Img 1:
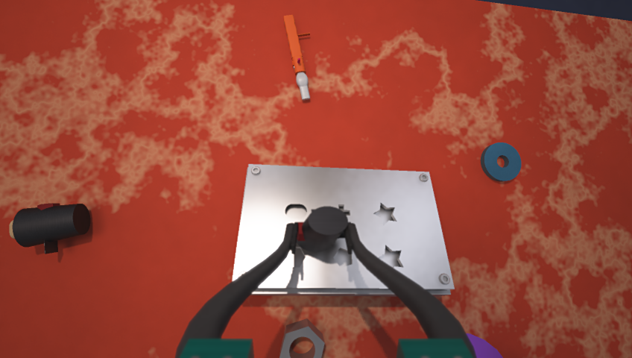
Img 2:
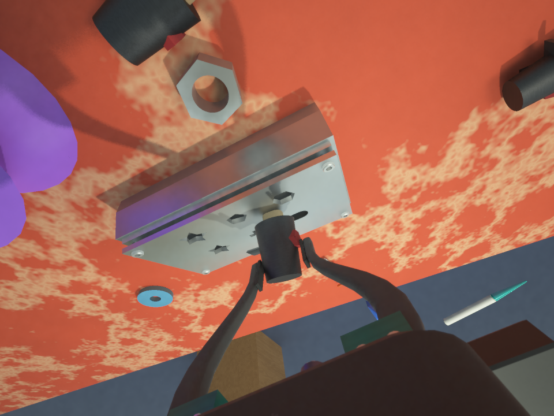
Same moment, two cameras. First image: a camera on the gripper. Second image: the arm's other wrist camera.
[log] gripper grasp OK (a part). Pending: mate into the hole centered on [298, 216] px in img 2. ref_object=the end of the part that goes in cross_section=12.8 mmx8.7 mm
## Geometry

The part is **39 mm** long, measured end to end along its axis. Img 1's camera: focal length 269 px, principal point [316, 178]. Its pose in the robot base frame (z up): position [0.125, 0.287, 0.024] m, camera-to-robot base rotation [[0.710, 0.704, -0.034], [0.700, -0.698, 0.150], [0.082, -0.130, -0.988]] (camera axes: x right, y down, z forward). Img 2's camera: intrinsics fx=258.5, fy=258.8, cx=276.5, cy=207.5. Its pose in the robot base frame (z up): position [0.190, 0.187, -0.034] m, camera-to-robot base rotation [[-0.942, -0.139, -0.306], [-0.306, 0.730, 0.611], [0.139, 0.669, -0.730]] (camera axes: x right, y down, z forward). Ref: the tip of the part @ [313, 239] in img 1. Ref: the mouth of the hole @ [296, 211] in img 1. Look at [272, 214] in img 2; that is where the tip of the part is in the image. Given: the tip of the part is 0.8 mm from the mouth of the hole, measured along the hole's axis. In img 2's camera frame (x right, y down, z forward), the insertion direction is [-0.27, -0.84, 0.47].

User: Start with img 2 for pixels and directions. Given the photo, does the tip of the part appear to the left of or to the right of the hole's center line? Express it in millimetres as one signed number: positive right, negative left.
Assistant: -15

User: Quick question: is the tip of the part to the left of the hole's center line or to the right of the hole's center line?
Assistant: left

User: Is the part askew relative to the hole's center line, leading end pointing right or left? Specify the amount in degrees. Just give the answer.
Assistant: 6.1 deg right

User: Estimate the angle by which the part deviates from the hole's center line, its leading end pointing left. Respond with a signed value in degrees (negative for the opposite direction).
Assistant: -6.1

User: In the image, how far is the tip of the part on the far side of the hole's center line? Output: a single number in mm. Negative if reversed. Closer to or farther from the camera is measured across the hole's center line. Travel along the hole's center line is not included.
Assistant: -16

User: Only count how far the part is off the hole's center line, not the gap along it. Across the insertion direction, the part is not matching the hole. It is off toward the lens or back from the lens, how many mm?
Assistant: Toward the lens, 16 mm.

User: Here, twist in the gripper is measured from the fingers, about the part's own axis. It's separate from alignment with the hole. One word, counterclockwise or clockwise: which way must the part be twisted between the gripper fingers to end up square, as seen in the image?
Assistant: clockwise

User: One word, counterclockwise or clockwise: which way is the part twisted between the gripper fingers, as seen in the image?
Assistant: counterclockwise

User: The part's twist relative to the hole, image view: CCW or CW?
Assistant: CCW

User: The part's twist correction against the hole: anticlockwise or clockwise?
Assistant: The twist correction is clockwise.
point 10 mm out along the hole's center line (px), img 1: [296, 205]
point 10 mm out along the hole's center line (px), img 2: [302, 229]
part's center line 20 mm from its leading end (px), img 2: [278, 245]
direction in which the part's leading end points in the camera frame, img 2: [-0.17, -0.88, 0.45]
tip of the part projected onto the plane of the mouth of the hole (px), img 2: [272, 213]
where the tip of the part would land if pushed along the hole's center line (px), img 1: [313, 239]
